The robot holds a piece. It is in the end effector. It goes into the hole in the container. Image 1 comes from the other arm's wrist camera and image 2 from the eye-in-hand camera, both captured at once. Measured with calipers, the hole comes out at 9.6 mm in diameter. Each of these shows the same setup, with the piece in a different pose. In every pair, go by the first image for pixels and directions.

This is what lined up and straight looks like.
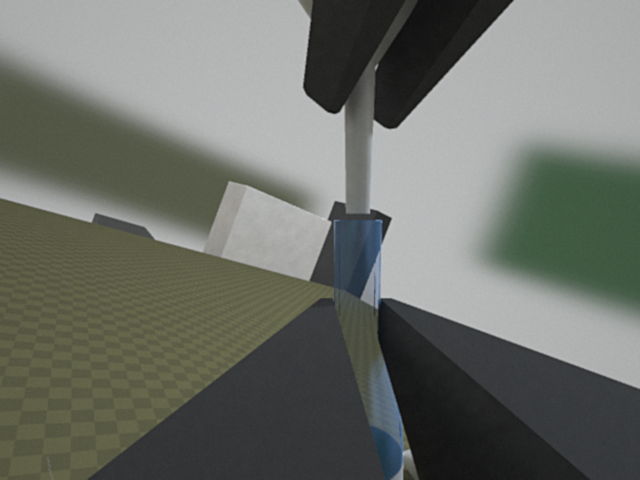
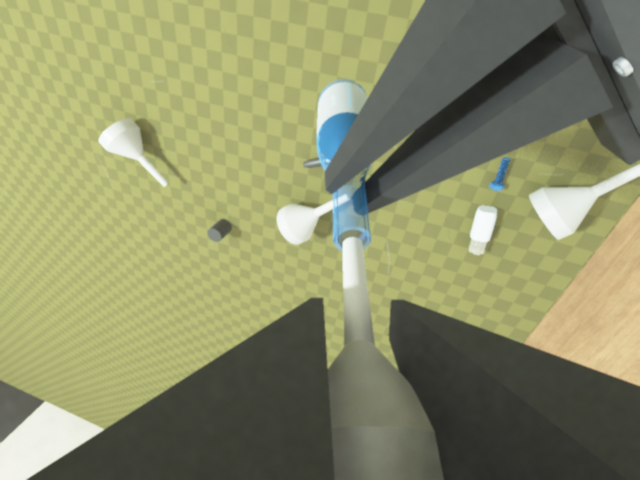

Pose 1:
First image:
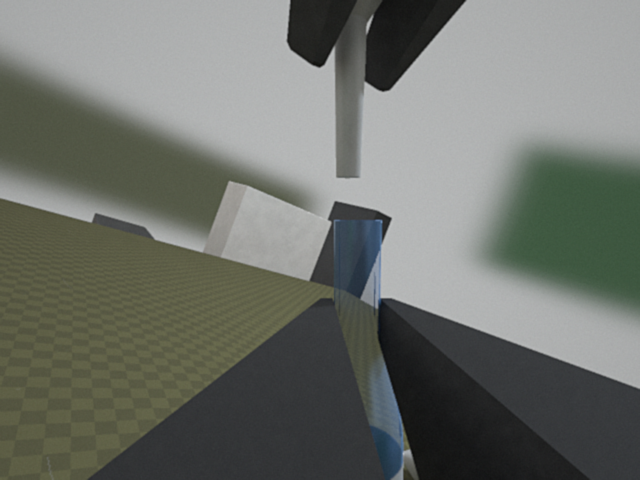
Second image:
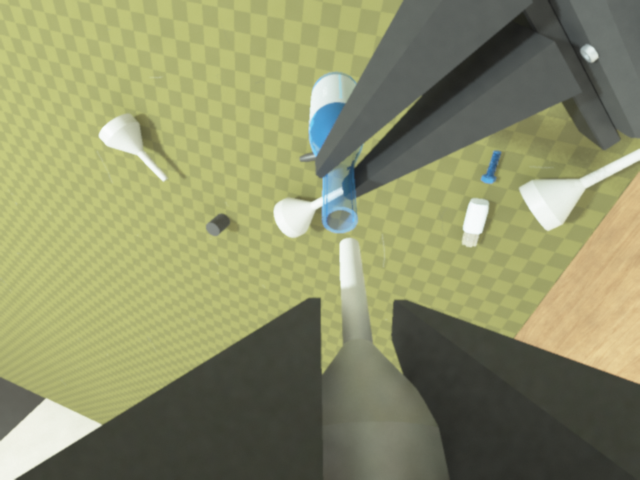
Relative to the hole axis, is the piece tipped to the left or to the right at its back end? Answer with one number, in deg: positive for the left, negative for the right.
-0.3
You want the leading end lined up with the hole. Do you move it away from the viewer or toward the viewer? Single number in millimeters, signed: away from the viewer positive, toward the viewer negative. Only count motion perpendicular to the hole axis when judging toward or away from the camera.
2
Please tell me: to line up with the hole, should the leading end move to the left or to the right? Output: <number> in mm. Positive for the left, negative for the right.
-3
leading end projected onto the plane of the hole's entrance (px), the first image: [347, 220]

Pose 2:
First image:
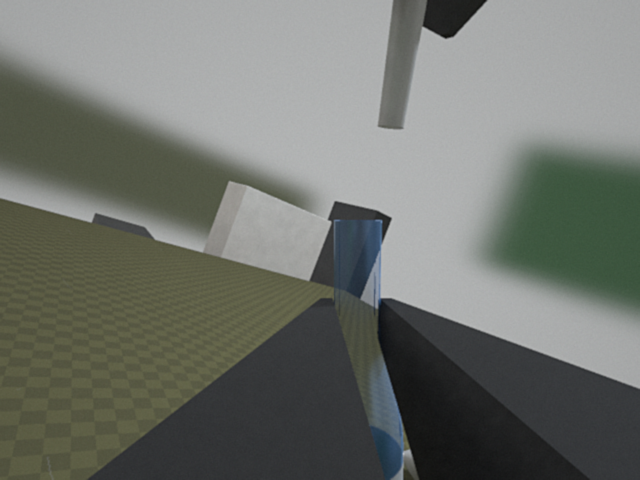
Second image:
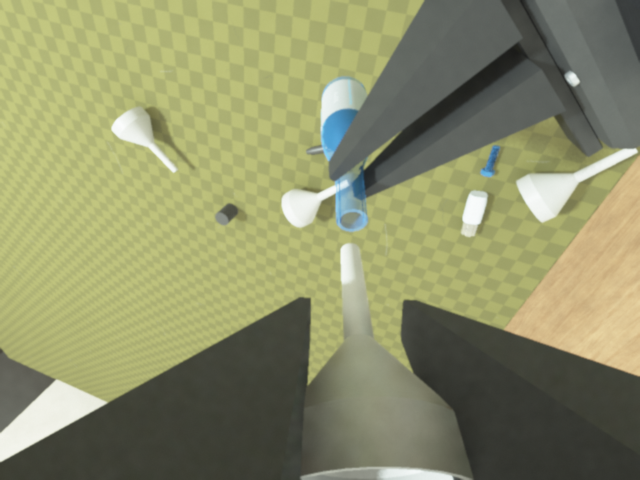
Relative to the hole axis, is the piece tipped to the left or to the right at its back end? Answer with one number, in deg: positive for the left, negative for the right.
-7.4
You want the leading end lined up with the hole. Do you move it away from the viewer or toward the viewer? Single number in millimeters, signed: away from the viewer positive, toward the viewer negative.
3
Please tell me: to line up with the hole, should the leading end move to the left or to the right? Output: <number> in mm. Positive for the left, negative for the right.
8
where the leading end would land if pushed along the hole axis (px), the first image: [388, 220]

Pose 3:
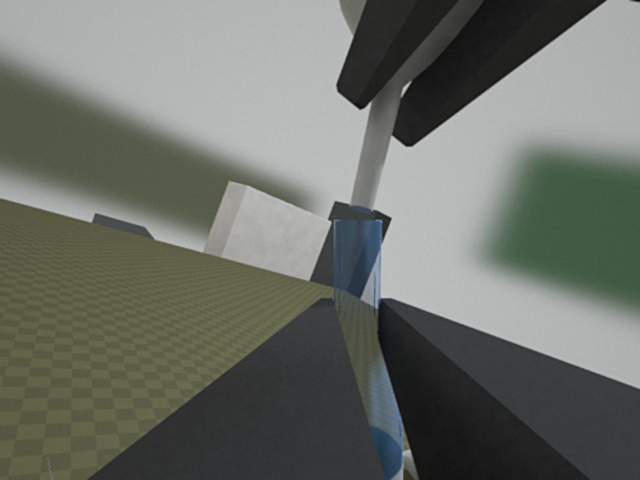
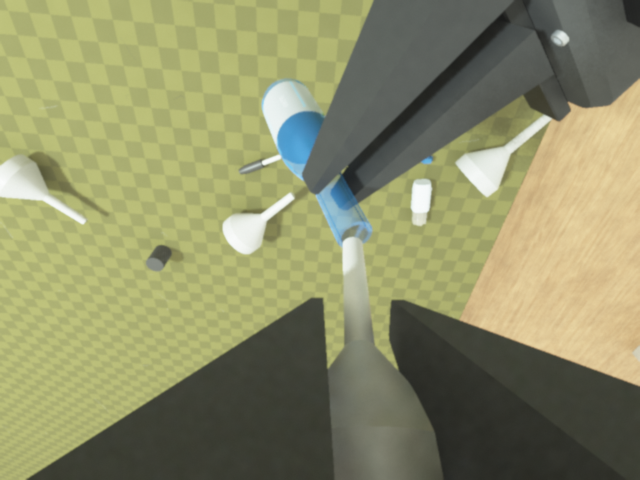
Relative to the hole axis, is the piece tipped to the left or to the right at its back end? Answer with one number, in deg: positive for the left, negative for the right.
-11.8
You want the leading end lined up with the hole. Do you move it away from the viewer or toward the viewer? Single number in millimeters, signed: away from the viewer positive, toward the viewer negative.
-2
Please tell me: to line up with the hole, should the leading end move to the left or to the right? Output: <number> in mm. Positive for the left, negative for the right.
1
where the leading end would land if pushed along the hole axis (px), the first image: [360, 220]
